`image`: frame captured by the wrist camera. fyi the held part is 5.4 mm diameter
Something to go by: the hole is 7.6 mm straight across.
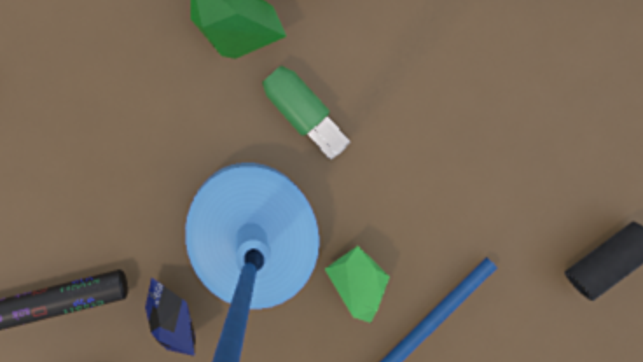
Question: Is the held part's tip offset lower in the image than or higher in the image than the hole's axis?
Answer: Lower
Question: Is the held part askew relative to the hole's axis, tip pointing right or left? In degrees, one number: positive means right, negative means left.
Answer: 4
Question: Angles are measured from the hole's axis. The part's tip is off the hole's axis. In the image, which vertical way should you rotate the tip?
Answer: Up
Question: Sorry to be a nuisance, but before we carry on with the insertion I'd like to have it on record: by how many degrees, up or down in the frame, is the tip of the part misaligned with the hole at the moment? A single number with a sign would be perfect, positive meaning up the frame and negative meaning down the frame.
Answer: -4°
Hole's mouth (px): (254, 259)
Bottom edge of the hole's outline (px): (254, 271)
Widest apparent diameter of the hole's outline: 23 px
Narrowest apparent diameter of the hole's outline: 21 px
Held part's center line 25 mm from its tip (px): (245, 287)
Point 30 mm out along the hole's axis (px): (257, 286)
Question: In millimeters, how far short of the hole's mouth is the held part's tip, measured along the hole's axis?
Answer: Hard to tell from nearly end-on: roughly 0 to 6 mm. A look from the side would settle it.
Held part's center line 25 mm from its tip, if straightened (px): (251, 294)
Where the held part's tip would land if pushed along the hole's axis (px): (249, 270)
